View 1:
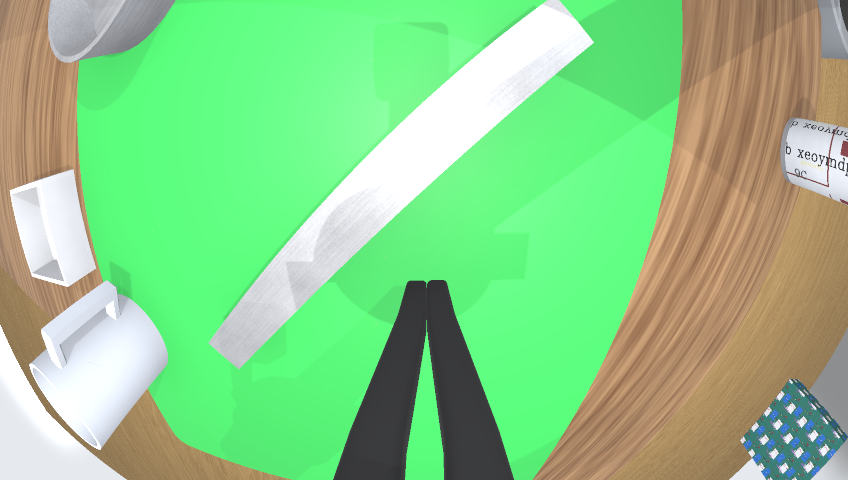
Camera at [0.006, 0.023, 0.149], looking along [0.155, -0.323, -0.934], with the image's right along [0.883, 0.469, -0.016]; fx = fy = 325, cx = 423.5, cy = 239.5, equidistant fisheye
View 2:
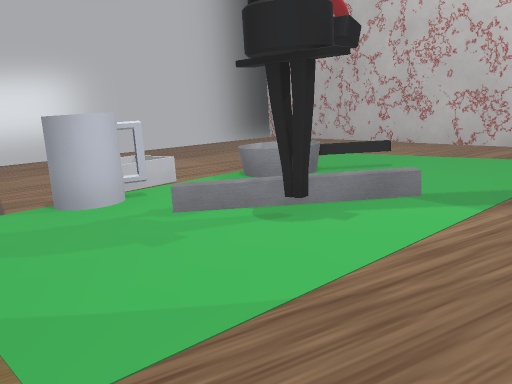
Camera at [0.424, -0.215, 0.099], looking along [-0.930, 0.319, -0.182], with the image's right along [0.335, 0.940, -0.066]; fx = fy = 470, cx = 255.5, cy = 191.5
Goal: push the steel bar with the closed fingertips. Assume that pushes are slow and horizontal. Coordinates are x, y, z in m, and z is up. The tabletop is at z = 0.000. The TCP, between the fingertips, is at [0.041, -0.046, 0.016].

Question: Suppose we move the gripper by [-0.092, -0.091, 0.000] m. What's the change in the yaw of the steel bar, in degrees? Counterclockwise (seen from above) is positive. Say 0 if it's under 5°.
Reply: -10

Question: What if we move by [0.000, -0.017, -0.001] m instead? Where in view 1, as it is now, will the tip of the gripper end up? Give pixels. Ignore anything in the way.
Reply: [410, 317]

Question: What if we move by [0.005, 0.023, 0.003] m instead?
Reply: [462, 261]
